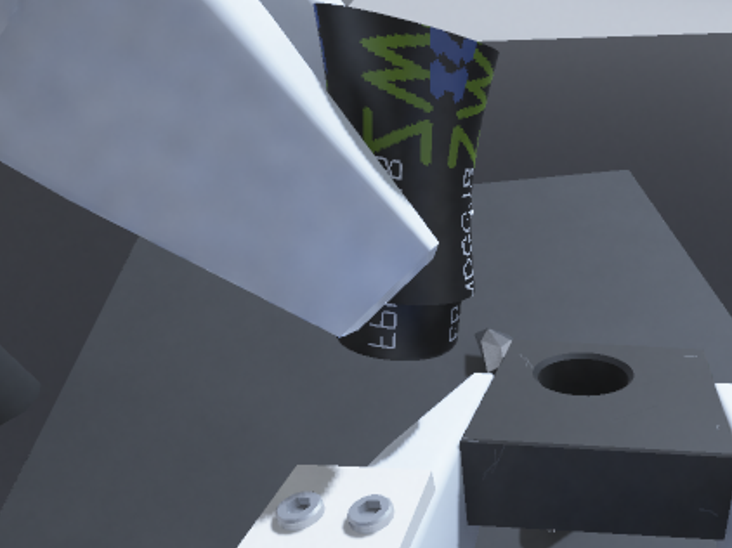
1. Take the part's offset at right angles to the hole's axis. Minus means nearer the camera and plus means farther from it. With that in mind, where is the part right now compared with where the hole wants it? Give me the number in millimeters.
-12.2 mm
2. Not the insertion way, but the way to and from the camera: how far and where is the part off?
12.2 mm too close to the camera
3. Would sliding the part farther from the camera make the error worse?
No
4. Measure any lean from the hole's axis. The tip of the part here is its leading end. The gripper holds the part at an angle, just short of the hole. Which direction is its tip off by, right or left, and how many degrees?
Left, 9 degrees
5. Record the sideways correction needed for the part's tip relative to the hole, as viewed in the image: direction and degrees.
Right, 9°
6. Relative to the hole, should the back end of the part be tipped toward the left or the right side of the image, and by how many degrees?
Toward the left side, 9 degrees
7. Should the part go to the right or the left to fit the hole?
It should go to the right.
